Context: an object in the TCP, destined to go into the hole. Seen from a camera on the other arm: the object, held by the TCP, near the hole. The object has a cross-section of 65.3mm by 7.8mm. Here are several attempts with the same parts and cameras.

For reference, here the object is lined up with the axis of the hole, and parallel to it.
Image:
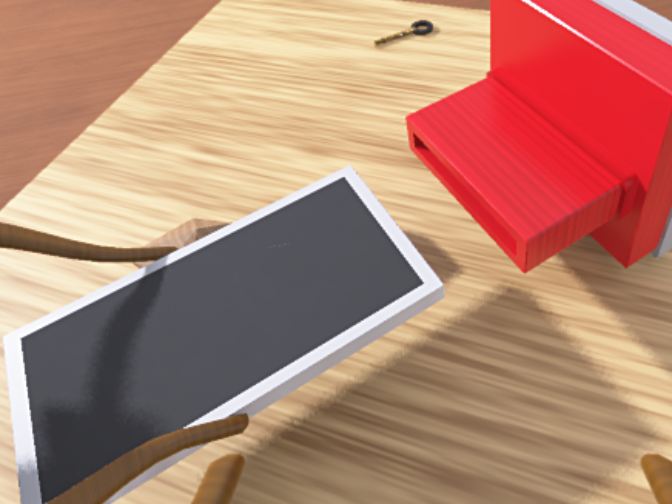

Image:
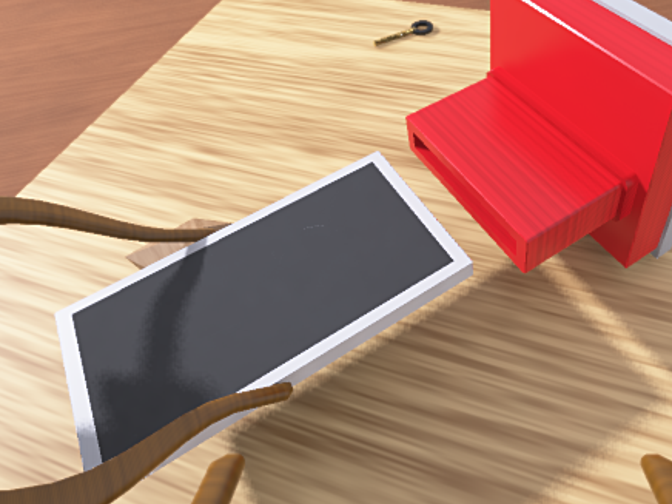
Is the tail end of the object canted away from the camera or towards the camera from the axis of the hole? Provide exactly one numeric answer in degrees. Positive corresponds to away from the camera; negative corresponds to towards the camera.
0

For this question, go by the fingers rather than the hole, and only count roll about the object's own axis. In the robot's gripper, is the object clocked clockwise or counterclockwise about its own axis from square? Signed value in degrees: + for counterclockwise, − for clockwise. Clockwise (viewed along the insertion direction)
0
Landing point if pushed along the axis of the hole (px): (455, 189)

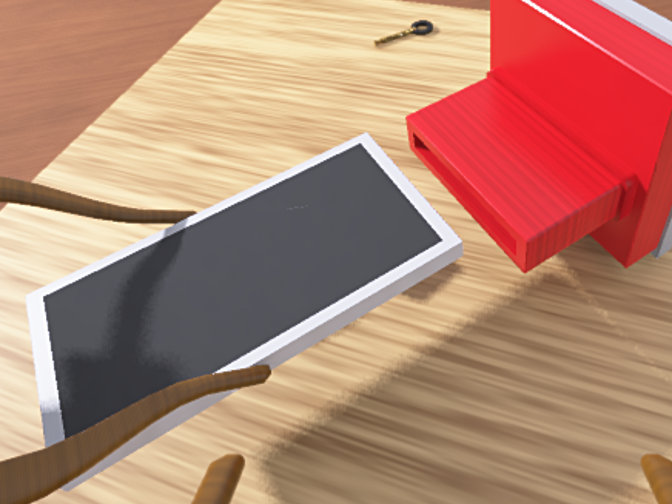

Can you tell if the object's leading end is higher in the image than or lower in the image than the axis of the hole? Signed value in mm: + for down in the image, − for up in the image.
-8.7

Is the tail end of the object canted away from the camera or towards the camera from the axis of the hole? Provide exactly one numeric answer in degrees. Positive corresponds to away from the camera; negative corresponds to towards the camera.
0

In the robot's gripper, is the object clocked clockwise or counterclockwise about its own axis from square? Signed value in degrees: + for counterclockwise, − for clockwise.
0
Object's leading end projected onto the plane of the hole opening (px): (451, 166)

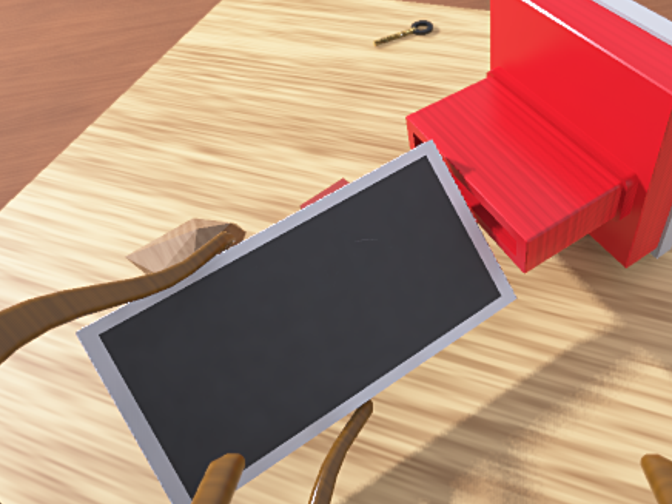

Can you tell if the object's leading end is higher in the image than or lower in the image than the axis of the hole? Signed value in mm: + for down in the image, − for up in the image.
+11.7

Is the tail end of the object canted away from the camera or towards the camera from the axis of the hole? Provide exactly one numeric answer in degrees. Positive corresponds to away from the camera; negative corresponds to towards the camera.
+1

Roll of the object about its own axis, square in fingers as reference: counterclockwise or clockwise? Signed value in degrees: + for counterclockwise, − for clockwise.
0
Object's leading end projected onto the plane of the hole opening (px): (477, 215)

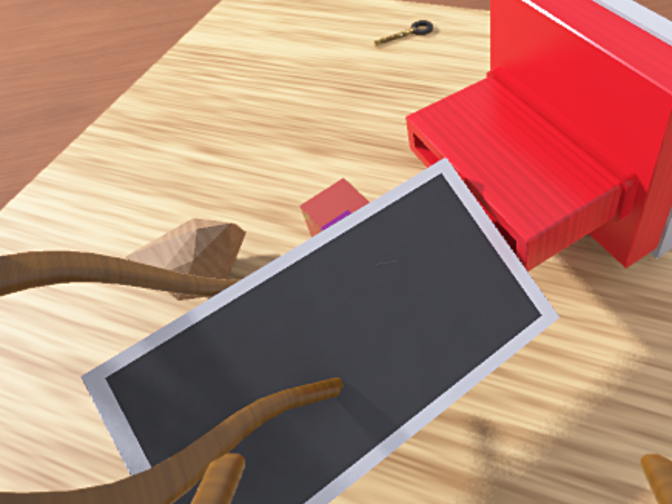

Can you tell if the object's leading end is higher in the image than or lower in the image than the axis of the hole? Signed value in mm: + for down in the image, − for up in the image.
+21.5

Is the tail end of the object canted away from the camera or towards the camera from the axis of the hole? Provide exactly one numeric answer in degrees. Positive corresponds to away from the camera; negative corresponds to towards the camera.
-2

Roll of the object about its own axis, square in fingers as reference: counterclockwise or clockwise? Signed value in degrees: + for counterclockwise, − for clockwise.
-27
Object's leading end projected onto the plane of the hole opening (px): (503, 233)

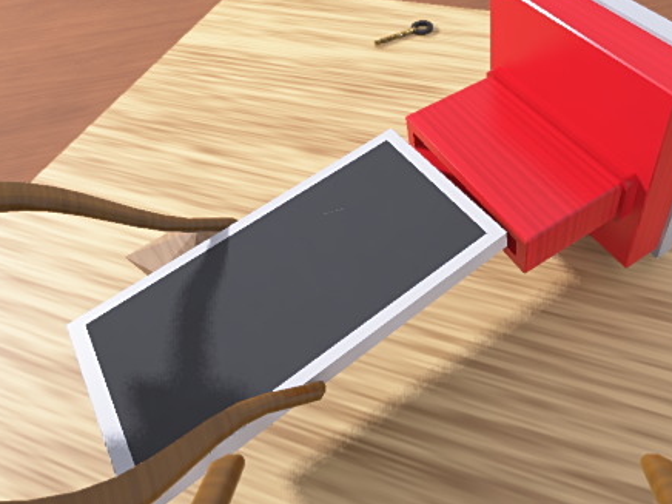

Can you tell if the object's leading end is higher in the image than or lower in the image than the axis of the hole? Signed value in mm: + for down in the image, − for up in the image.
-4.9

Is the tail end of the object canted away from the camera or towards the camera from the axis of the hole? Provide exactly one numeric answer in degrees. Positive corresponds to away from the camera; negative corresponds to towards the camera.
-1

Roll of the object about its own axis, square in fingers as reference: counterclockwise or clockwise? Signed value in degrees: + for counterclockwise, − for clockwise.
0
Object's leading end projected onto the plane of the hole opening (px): (460, 173)
